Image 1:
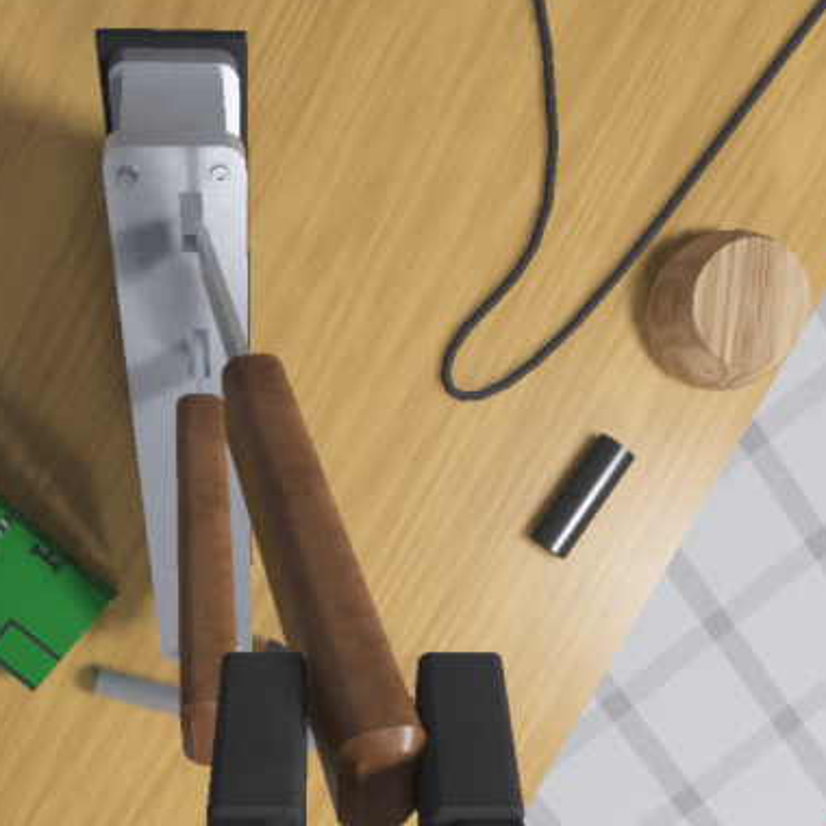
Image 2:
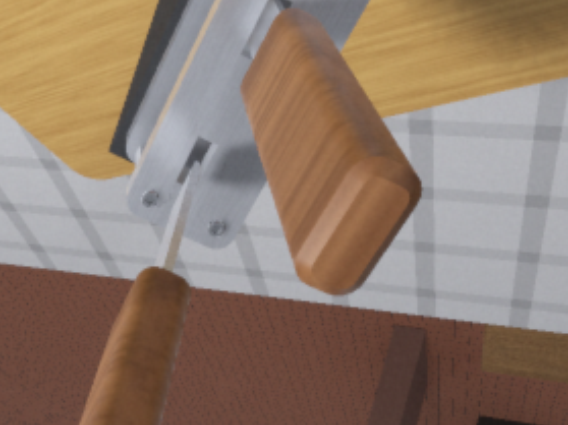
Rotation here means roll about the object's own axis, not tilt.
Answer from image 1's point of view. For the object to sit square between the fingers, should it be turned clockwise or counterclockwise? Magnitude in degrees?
0 degrees
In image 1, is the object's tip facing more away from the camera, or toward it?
Away
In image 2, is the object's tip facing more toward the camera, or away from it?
Away
